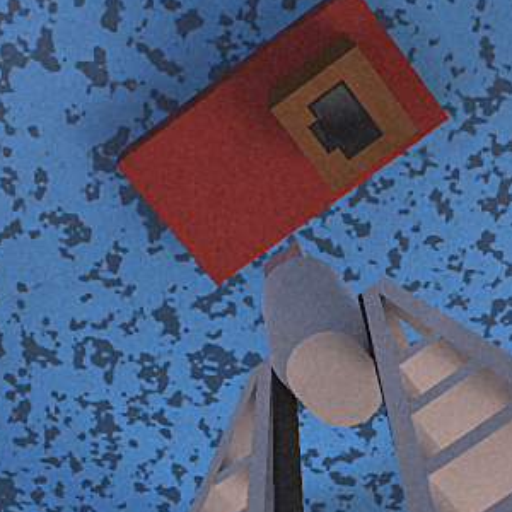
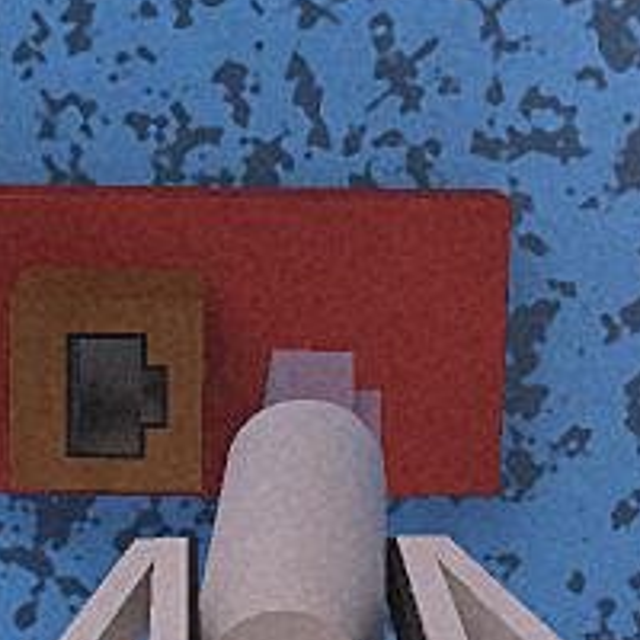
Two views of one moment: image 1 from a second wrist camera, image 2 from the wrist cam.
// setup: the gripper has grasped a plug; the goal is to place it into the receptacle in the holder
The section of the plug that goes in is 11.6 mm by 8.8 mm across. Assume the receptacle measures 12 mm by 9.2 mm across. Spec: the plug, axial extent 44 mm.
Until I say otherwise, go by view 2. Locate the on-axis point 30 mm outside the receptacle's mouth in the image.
x=89, y=485
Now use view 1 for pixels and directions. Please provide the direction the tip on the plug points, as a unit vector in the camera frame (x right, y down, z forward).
[-0.05, -0.04, 1.00]
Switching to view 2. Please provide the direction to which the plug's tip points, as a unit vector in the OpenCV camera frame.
[0.10, -0.20, 0.97]
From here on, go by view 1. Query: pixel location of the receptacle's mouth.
x=345, y=120
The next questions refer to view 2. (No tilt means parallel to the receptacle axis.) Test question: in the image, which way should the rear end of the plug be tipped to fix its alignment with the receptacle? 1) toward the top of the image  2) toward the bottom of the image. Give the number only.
1
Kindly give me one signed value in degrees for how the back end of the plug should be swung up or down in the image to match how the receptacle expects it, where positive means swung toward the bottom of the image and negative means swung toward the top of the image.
-7°
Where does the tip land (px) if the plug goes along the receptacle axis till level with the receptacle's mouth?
x=288, y=328
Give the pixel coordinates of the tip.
x=312, y=415
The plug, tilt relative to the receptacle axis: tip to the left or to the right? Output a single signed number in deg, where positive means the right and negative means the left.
+6
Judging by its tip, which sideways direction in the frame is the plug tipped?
Right
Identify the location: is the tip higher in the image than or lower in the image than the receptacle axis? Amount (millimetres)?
Higher, 7 mm
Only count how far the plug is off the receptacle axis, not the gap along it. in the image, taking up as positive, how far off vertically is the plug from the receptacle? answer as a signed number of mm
+7 mm
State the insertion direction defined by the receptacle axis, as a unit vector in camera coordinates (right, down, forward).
[0.00, -0.08, 1.00]
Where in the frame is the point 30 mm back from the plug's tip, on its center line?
x=296, y=588
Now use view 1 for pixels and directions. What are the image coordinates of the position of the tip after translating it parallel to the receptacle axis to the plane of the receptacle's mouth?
x=289, y=207
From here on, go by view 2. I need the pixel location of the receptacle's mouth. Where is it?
x=105, y=396
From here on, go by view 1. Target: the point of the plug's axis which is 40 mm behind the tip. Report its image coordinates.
x=332, y=368
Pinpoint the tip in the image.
x=302, y=279
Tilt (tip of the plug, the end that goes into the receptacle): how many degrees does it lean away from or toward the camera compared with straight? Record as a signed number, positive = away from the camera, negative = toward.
9°
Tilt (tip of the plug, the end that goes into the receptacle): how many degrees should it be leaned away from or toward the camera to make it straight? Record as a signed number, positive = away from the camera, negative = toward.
-9°
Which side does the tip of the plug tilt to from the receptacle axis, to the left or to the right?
Left
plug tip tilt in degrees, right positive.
-3
